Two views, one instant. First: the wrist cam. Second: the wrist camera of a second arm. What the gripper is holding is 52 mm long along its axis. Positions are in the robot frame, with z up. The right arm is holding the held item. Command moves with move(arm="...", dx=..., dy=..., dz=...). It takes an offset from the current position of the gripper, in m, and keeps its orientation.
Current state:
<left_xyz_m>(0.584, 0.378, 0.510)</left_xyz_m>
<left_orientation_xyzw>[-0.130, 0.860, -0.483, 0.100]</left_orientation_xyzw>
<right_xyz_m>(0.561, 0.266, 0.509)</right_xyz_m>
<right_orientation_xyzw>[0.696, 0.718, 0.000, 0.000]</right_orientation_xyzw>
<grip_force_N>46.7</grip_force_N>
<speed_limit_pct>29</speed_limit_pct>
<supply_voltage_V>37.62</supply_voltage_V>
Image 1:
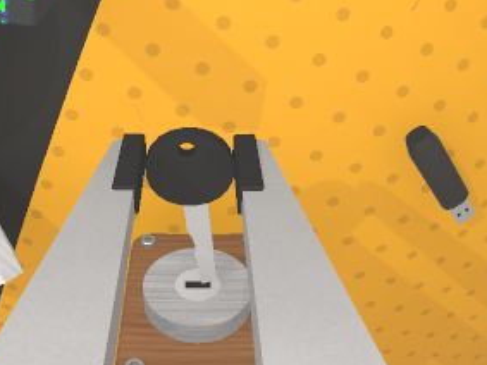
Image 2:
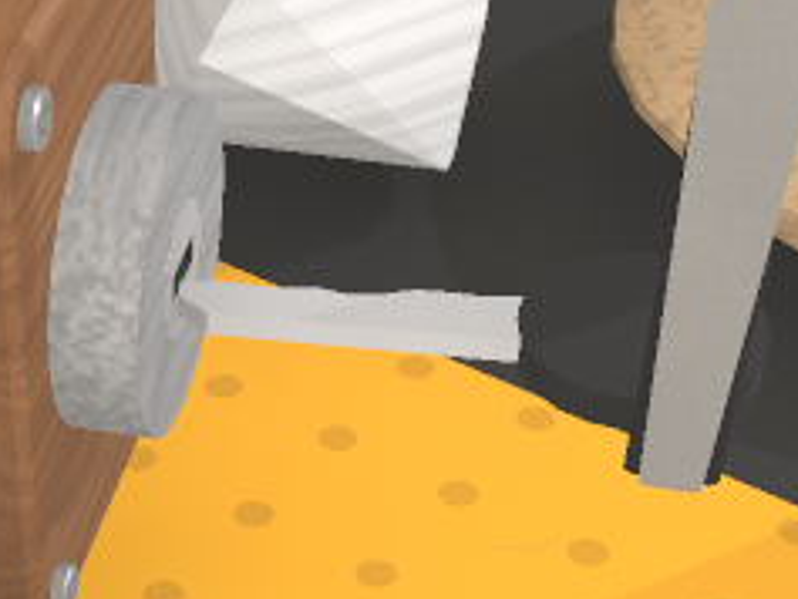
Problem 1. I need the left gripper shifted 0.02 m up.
move(arm="left", dx=0.000, dy=0.000, dz=0.020)

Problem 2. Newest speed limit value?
29%
